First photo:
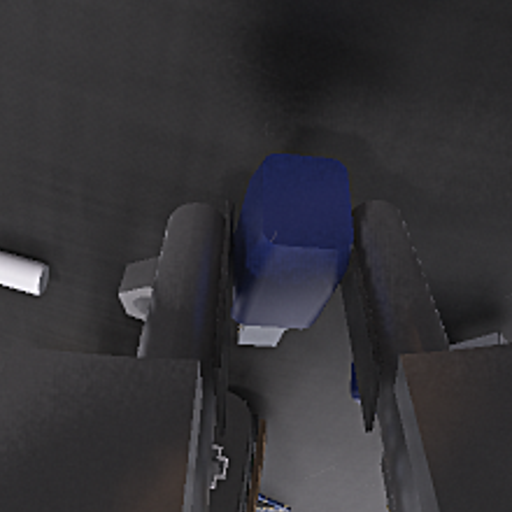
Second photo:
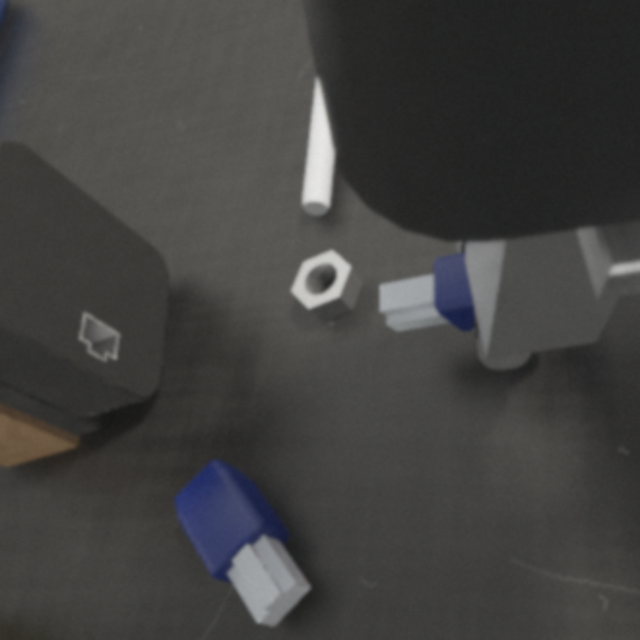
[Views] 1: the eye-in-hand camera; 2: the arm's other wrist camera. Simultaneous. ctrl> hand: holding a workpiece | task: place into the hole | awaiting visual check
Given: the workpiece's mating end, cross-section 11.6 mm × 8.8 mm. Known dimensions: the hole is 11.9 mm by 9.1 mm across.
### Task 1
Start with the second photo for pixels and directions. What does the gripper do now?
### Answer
Tilt the workpiece's tail end 6 degrees toward the top of the picture and 10 degrees to the far side, pivoting on its tip. Twist it 8 degrees clockwise, as seen from its tail end. Shift the workpiece 15.4 mm toward the top of the picture and 2.8 mm to the far side. Then push it straight in.
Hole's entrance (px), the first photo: (203, 465)
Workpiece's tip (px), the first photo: (256, 316)
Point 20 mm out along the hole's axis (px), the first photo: (198, 444)
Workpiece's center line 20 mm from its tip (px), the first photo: (278, 266)
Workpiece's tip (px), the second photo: (391, 306)
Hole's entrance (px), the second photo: (100, 336)
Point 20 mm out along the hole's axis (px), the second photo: (162, 315)
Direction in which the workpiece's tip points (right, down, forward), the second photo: [-0.90, 0.17, 0.40]
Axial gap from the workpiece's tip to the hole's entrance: 81.2 mm
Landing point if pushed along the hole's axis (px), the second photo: (112, 393)
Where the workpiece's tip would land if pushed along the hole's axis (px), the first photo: (257, 449)
